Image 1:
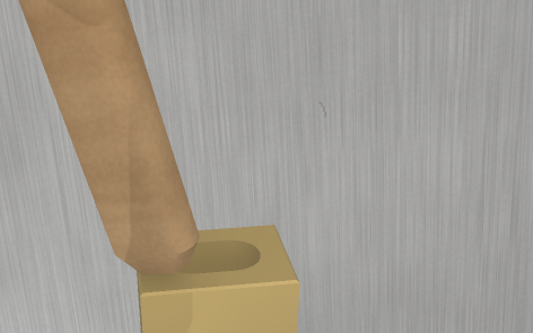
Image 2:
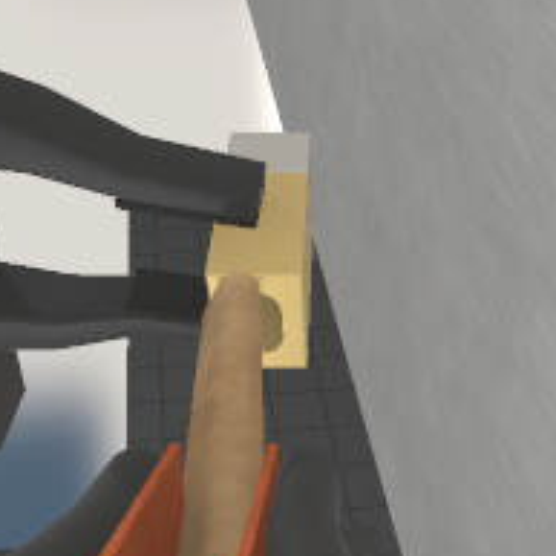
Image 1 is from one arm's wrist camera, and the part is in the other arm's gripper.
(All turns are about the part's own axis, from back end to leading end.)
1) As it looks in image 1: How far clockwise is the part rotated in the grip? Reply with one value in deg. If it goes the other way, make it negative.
+31

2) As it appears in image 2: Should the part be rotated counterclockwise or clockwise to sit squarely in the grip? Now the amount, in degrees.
Counterclockwise, 31°

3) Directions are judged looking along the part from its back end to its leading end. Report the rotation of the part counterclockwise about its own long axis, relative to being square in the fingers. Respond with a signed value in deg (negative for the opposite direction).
-31
